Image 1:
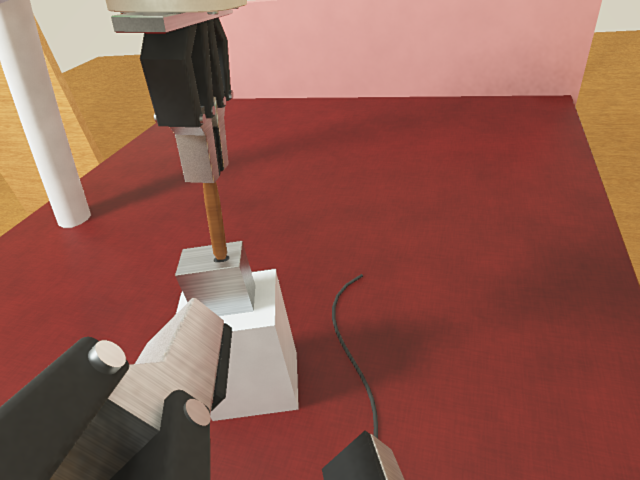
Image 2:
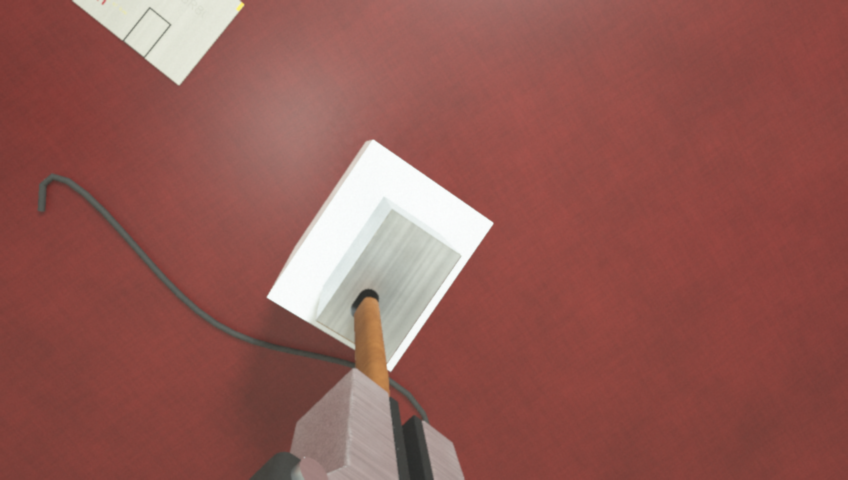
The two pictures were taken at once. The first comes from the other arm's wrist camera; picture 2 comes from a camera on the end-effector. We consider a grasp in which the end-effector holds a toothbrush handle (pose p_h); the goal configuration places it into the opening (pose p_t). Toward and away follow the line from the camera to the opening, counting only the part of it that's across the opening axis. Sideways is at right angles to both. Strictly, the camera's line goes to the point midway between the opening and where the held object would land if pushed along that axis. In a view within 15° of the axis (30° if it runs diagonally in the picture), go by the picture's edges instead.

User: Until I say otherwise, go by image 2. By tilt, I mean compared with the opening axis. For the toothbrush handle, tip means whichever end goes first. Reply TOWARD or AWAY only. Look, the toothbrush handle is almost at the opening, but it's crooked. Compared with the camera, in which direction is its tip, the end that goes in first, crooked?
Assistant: TOWARD
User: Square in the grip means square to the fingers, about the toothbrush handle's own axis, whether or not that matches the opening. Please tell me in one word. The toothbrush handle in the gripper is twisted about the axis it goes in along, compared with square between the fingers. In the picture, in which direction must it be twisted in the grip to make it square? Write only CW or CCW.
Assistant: CW
